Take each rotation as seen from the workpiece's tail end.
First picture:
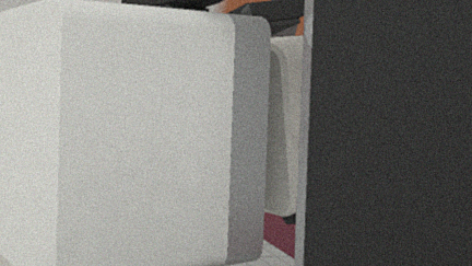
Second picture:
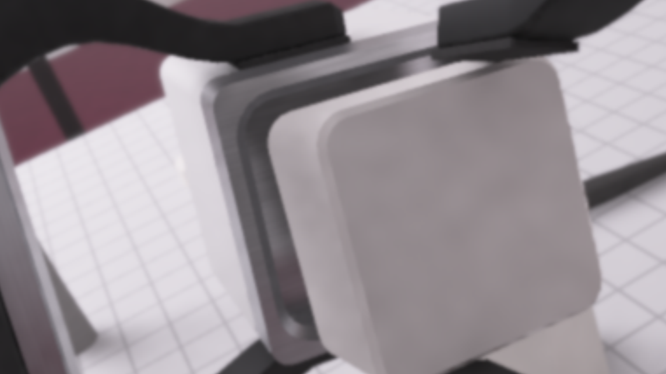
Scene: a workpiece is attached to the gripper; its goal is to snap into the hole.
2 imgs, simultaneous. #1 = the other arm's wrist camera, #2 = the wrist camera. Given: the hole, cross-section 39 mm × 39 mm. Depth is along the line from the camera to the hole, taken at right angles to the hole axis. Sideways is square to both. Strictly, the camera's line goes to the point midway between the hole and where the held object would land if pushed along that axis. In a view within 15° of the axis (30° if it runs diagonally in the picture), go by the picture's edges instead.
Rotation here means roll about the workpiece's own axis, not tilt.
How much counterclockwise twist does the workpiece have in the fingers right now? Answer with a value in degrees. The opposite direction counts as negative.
16.3

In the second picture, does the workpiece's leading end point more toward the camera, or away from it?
Away

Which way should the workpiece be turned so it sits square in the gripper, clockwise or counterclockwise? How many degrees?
Clockwise, 16.3°
